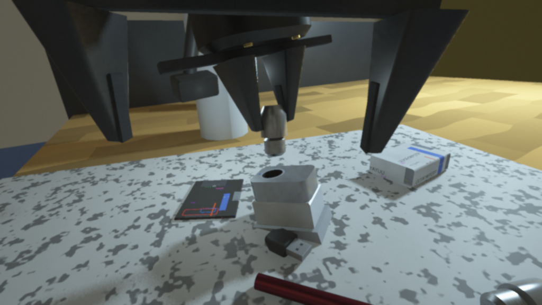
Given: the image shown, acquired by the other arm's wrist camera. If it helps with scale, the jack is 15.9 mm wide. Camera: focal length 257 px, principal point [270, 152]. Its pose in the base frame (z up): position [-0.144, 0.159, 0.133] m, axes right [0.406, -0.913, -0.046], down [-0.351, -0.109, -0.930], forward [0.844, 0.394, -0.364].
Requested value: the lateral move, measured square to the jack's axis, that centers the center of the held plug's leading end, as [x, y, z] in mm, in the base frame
[-3.8, 3.9, -0.7]
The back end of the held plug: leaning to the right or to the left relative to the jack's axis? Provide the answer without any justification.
Right
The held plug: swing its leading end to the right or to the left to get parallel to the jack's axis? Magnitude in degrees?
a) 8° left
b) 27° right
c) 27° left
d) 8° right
d
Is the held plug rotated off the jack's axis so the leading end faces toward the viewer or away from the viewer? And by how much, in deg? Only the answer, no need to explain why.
5° toward
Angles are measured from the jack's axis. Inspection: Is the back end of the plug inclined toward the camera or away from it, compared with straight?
The back end is inclined 5° away from the camera.
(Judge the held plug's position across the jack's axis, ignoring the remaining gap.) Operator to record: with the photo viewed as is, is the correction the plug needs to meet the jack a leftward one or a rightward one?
Leftward
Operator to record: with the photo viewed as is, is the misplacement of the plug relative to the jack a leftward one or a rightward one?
Rightward
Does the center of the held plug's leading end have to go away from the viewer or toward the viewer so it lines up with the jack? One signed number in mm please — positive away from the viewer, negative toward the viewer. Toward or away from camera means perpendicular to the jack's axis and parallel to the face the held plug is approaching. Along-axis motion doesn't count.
-1.5
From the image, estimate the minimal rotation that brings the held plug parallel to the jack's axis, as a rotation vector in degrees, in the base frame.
[-5, -8, 1]
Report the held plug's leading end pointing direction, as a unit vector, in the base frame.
[-0.14, -0.09, -0.99]
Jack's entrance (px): [272, 173]
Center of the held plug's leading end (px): [275, 154]
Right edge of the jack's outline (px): [282, 171]
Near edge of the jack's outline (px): [273, 177]
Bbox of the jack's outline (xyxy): [262, 169, 282, 178]
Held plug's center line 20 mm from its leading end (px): [273, 127]
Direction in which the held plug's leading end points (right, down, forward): [0.07, 0.98, 0.20]
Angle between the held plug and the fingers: 9°
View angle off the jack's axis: 69°
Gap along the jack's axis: 13.3 mm
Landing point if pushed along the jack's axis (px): [279, 171]
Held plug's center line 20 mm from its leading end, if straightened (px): [269, 128]
